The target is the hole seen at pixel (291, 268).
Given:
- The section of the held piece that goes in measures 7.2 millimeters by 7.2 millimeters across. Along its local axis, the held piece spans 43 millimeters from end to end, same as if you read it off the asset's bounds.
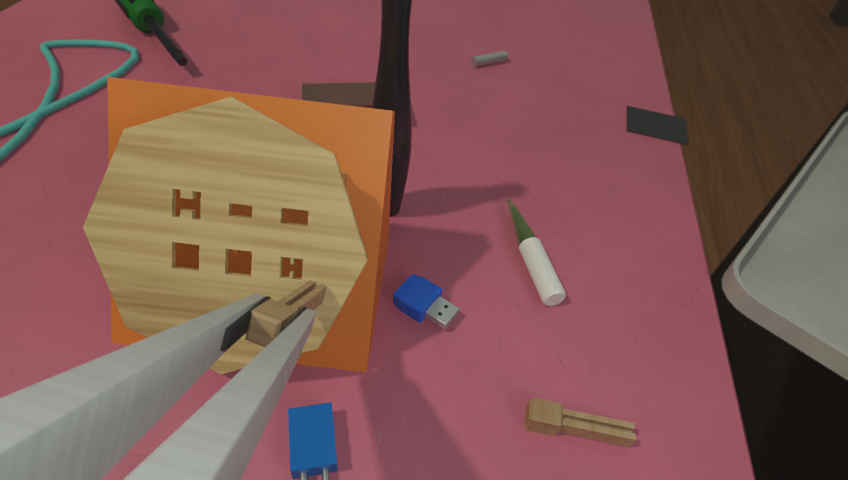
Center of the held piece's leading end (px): (316, 291)
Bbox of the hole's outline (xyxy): [279, 257, 302, 280]
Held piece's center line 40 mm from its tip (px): (267, 327)
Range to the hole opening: 20.2 cm
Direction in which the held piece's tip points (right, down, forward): [0.18, -0.18, 0.97]
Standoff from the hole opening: 0.8 mm
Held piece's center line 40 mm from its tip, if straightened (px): (287, 332)
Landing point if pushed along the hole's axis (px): (316, 291)
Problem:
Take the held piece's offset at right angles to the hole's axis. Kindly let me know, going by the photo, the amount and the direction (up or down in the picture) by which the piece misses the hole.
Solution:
Down, 8.7 mm
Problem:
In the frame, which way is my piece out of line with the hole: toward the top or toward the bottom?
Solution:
bottom
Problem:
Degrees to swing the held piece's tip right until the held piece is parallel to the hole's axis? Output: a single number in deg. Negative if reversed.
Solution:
-9
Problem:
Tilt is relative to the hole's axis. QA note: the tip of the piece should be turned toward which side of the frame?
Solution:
Left
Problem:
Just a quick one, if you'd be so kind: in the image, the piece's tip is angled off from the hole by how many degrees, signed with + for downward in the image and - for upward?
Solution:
+2°
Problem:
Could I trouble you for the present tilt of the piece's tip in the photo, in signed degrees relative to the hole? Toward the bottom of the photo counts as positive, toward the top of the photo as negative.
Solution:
+2°
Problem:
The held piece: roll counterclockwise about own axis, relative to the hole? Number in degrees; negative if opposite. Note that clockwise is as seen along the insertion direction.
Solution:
-10
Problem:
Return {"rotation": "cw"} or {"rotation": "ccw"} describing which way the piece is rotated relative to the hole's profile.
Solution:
{"rotation": "cw"}
